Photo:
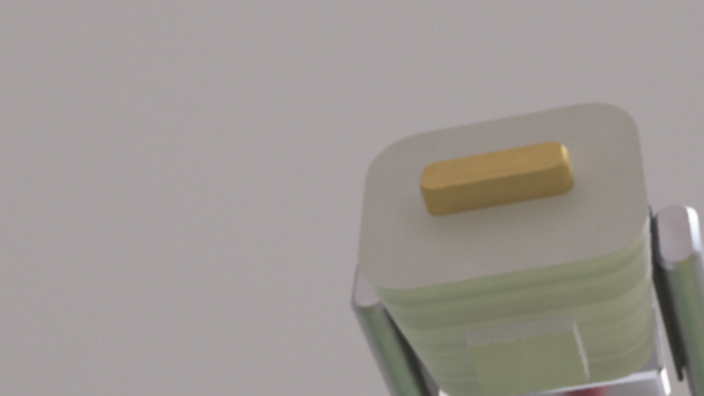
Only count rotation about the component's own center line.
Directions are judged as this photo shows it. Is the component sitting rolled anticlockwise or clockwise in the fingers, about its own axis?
anticlockwise
